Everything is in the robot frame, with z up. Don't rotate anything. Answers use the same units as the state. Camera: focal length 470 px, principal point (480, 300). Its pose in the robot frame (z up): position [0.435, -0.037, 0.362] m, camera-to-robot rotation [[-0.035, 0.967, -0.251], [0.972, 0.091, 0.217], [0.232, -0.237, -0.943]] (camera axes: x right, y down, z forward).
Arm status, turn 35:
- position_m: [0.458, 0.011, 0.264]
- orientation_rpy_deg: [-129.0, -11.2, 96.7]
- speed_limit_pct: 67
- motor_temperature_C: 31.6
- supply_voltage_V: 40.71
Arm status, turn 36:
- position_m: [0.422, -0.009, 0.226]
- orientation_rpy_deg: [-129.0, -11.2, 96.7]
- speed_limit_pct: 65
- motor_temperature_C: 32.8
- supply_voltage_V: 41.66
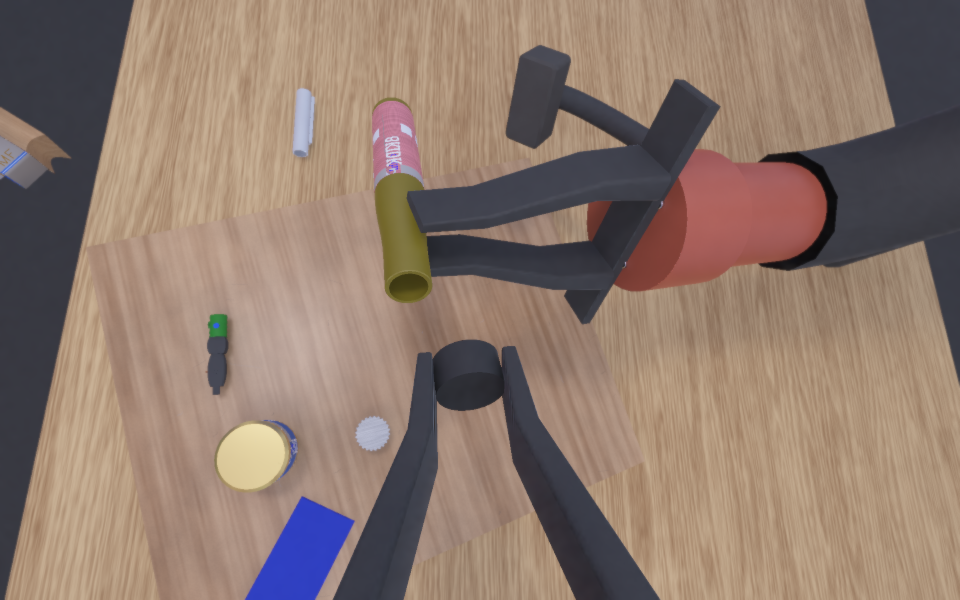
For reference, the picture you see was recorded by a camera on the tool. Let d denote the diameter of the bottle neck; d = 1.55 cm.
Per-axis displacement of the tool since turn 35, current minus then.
[-0.036, -0.020, -0.038]

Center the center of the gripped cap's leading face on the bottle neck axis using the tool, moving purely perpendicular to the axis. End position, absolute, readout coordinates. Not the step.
[0.423, -0.024, 0.227]
